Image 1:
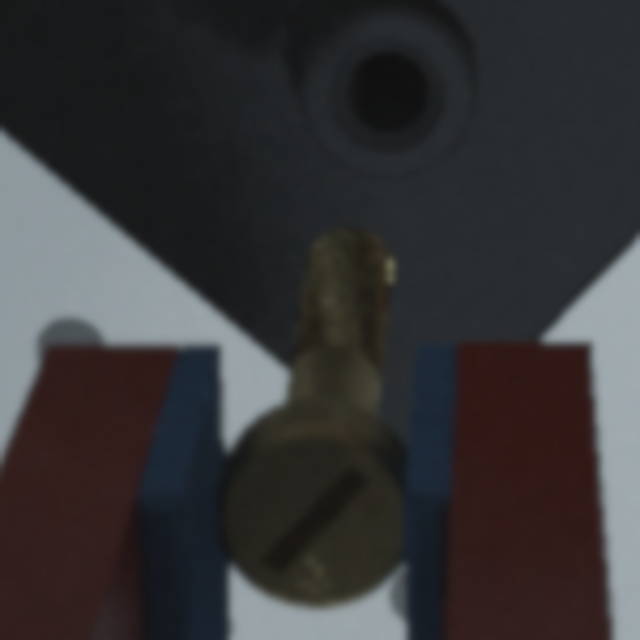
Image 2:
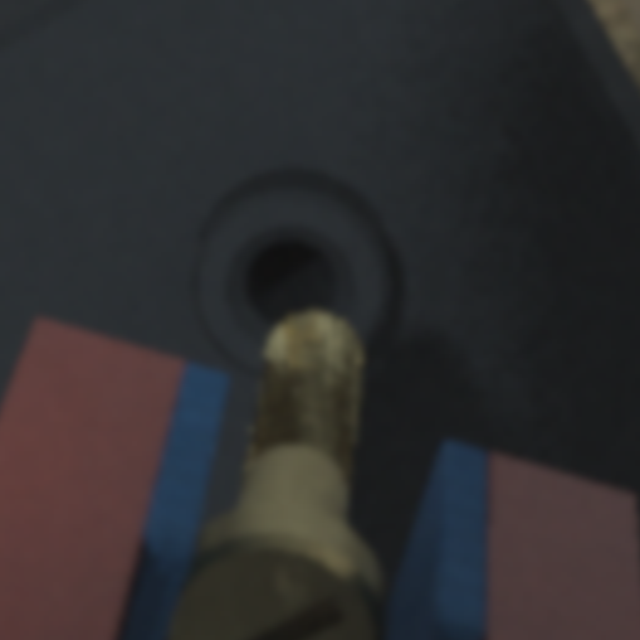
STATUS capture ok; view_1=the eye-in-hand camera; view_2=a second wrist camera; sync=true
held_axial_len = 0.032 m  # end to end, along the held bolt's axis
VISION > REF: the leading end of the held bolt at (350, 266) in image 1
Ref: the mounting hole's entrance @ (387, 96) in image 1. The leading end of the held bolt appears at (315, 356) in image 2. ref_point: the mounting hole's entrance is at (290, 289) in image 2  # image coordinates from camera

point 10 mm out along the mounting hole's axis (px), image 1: (381, 154)
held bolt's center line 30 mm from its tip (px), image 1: (317, 504)
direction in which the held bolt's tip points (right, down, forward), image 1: [0.04, -0.43, 0.90]
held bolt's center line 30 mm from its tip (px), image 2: (274, 624)
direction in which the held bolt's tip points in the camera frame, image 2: [0.05, -0.42, 0.91]
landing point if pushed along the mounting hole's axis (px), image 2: (330, 243)
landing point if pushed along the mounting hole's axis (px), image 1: (365, 145)
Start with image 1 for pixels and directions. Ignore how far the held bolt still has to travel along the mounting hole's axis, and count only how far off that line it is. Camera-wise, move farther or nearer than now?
Nearer
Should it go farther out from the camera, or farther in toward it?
Farther in toward the camera, 2.7 mm.
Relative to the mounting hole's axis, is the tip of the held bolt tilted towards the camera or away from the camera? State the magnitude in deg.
away, 2 degrees
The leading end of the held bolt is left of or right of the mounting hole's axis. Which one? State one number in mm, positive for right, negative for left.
-0.8
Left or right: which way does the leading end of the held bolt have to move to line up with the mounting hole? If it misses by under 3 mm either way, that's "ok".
ok
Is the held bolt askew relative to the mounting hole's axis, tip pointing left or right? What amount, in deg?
0 degrees
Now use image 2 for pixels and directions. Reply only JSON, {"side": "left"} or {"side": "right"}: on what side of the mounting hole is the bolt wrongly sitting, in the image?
{"side": "right"}
